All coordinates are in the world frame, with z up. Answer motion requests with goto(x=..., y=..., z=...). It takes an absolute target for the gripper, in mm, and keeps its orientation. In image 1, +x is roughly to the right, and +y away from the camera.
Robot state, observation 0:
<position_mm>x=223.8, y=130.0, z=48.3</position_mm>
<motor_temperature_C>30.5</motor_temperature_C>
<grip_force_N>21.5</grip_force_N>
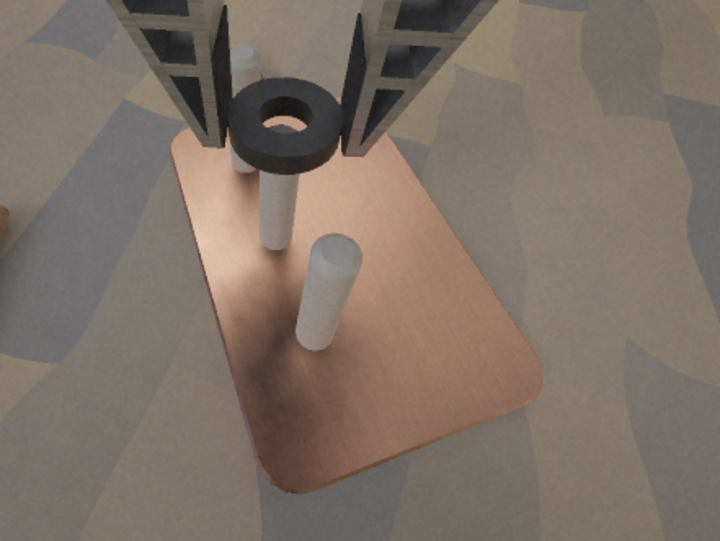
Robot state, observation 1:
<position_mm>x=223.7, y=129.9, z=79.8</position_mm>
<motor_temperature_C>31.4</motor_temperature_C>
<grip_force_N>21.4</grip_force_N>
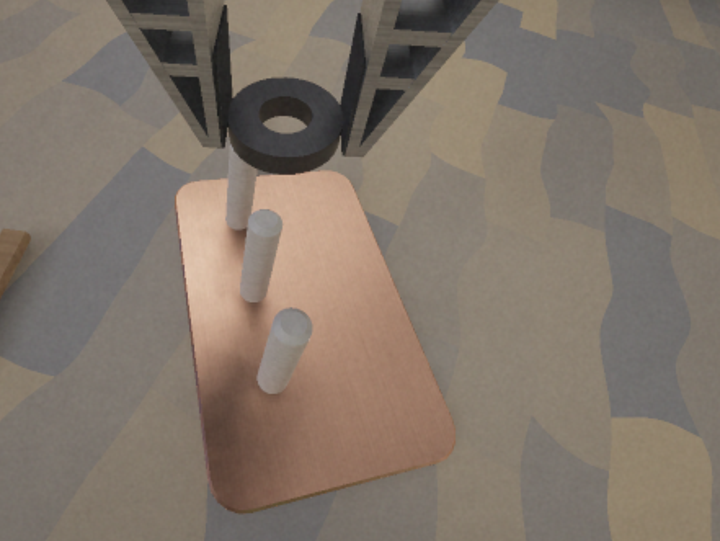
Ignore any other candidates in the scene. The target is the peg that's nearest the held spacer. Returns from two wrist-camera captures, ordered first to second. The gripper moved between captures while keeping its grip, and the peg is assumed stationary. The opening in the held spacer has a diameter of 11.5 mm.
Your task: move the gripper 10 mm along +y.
goto(x=223.7, y=139.9, z=79.8)

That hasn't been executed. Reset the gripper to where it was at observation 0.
goto(x=223.8, y=130.0, z=48.3)

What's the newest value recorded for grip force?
21.4 N
